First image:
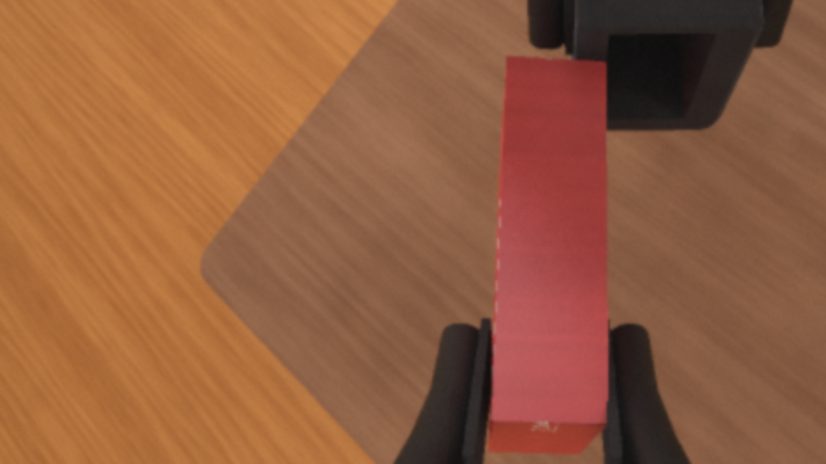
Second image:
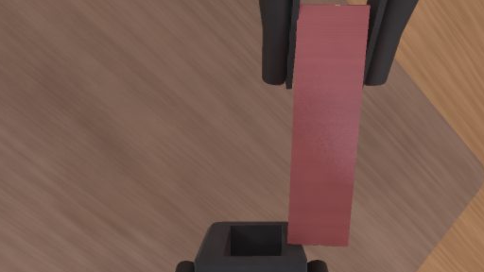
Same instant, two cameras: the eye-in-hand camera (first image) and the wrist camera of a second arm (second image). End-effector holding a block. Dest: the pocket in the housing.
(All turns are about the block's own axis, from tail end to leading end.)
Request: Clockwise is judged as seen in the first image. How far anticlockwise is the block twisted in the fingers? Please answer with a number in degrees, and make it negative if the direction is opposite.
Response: -5
